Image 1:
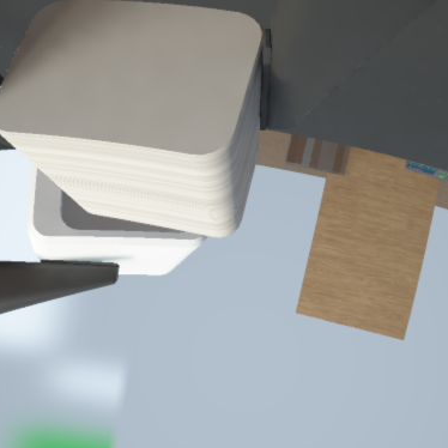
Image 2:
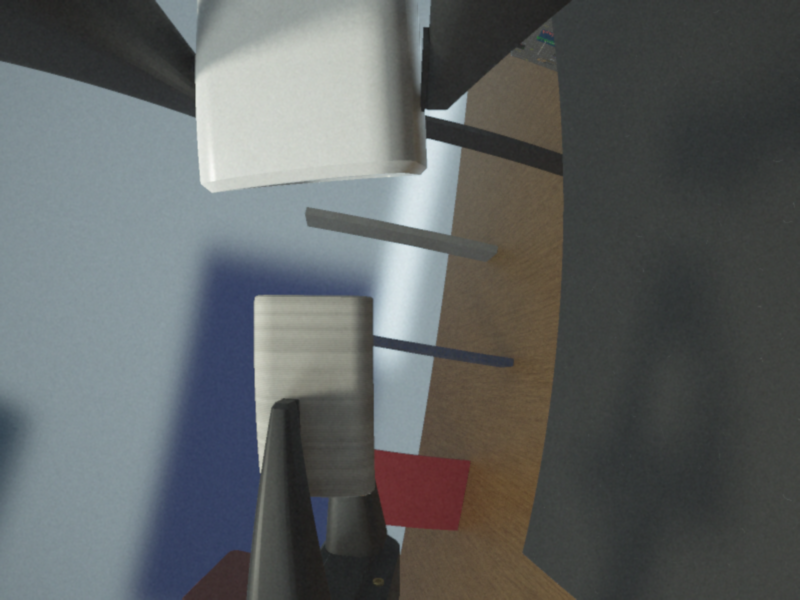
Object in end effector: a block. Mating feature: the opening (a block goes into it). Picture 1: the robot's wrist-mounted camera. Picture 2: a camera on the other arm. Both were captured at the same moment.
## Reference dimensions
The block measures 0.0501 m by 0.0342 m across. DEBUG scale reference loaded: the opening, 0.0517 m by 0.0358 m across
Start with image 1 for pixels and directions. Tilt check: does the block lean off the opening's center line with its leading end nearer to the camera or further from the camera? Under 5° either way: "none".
Further
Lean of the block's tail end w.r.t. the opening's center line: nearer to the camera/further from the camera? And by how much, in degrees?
8° nearer
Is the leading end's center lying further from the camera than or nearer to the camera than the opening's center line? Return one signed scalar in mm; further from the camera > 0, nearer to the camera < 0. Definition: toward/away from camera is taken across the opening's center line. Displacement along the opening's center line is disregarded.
-6.7
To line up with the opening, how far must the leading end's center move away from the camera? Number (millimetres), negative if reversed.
+6.7
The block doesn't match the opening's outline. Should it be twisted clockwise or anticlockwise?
anticlockwise
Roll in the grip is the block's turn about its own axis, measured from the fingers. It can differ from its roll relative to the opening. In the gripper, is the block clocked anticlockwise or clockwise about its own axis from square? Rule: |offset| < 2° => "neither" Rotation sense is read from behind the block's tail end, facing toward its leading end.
Clockwise
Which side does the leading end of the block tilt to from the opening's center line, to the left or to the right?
Right
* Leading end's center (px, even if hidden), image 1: (167, 171)
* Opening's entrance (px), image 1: (130, 185)
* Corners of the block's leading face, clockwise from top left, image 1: (108, 114), (260, 138), (235, 240), (76, 210)
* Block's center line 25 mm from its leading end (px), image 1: (151, 135)
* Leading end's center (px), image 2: (318, 300)
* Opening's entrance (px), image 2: (331, 180)
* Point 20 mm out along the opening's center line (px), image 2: (336, 247)
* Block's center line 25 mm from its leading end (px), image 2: (318, 376)
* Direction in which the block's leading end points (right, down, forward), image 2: [0.00, -1.00, 0.06]
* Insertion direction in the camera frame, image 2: [-0.05, -0.95, -0.30]
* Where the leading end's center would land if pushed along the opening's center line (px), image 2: (307, 182)
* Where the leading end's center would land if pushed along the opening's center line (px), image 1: (146, 210)
